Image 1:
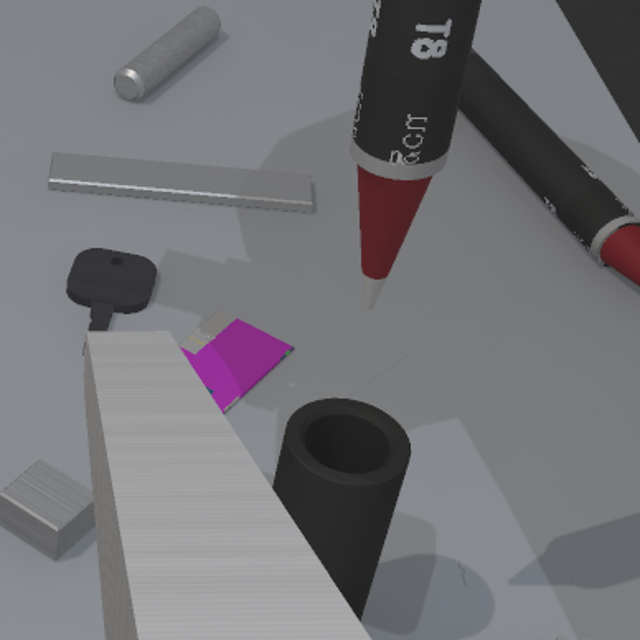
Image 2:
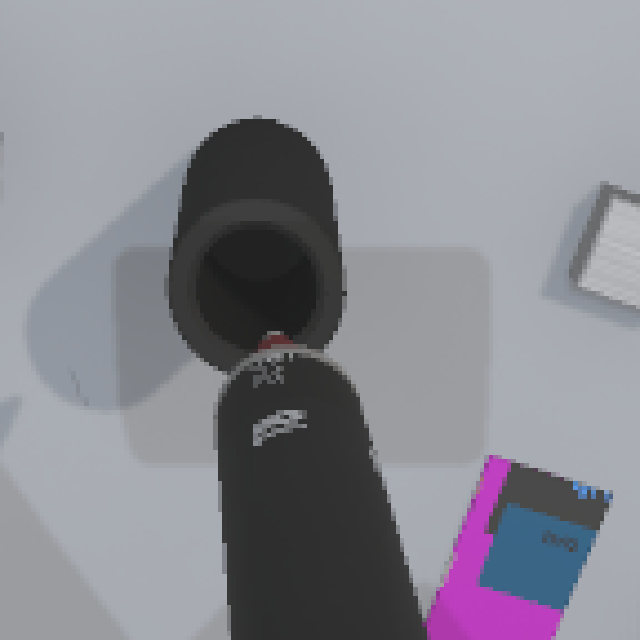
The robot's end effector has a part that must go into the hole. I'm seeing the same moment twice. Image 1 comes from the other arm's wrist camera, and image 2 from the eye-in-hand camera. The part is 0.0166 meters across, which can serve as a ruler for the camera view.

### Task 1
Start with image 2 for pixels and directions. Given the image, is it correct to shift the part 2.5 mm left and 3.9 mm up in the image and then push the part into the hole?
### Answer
No. That move goes the wrong way. Tilt the part's rear end 3° left, pivoting on its leading end. Move the part 2.5 mm left and 3.9 mm down in the image. Then push it straight in.
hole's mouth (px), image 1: [348, 439]
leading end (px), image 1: [368, 307]
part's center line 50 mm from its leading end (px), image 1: [413, 73]
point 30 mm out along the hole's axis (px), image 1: [377, 328]
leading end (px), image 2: [273, 336]
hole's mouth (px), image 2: [256, 292]
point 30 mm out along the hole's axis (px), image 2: [255, 351]
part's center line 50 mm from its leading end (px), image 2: [296, 466]
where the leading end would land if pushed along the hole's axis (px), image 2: [273, 264]
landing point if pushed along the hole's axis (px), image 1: [332, 448]
